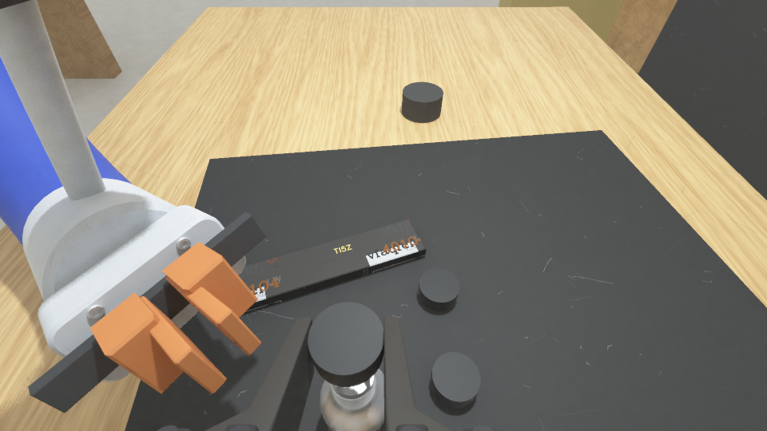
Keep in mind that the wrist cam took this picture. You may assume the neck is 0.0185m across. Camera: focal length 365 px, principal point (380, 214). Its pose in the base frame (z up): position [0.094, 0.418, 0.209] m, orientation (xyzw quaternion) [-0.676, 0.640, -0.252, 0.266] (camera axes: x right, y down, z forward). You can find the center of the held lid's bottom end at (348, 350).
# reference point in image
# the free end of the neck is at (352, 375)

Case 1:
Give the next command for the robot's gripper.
It's lined up and straight, so push it straight on.
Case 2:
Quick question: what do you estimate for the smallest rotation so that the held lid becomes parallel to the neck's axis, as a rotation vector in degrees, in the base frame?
[0, 0, 0]
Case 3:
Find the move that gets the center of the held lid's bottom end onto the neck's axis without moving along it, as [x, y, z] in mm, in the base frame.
[0.1, 0.2, 0.0]
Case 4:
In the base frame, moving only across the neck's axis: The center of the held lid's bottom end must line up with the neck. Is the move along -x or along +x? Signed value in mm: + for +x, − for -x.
0.1
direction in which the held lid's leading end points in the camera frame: [0.00, 0.68, 0.73]
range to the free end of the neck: 16.3 cm
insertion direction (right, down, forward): [0.00, 0.68, 0.73]
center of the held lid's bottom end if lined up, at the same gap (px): (347, 349)
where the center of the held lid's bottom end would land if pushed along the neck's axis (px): (352, 376)
